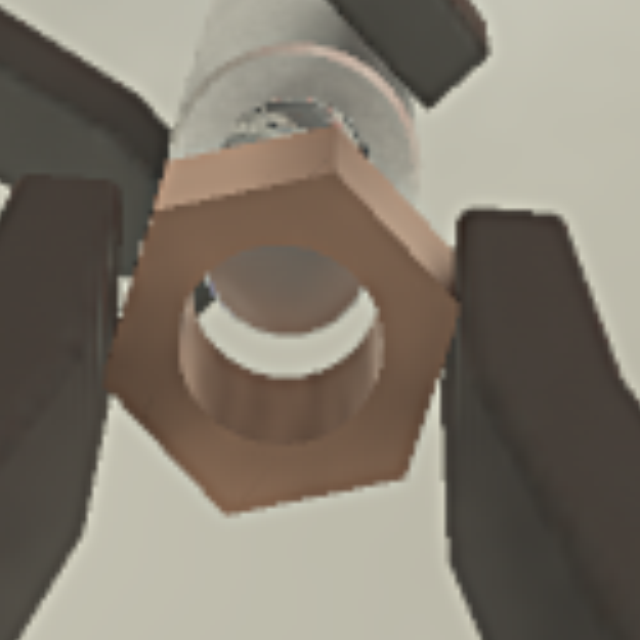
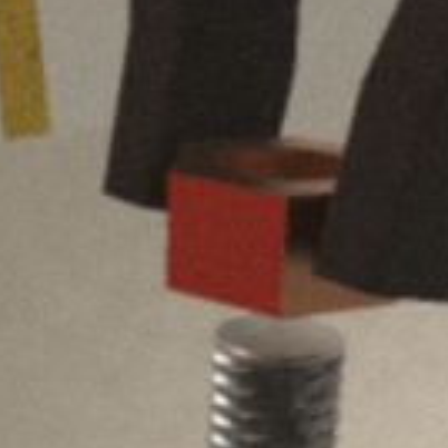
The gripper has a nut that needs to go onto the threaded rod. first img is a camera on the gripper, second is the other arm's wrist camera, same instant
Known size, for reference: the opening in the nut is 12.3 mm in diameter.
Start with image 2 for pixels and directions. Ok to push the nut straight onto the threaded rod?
Yes. It's lined up and straight, so slide it straight on.
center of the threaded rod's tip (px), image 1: x=287, y=256
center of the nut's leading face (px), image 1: x=285, y=284
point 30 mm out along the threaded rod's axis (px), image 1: x=271, y=452
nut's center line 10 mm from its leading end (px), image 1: x=280, y=343
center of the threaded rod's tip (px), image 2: x=279, y=334
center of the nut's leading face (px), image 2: x=283, y=277
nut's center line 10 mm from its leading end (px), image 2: x=289, y=165
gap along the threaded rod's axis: 5.2 mm
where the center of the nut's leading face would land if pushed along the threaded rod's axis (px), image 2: x=279, y=334
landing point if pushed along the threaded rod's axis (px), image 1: x=287, y=256
